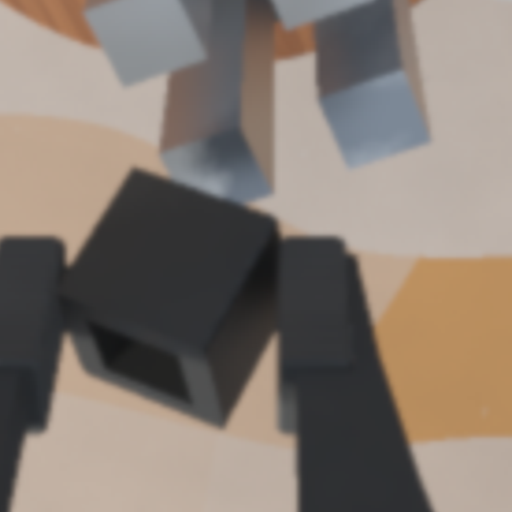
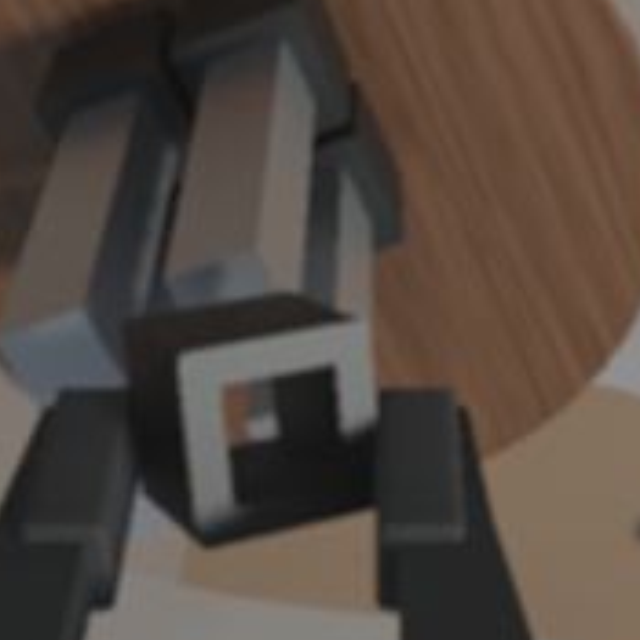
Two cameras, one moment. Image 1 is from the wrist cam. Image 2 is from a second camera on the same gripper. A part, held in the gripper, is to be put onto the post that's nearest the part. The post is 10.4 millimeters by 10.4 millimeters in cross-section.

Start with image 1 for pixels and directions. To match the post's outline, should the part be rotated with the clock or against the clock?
against
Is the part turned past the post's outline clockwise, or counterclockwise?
clockwise
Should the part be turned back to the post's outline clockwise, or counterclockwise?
counterclockwise
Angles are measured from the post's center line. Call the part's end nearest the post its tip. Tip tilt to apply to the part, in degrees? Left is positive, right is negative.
+24°
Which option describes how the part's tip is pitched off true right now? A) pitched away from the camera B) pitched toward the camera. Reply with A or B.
B
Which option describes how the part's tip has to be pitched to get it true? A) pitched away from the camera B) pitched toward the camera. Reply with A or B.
A
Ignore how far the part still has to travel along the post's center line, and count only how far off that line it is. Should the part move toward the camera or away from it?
away
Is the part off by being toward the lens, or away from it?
Toward the lens, 1 mm.
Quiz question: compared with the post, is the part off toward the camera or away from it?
Toward it
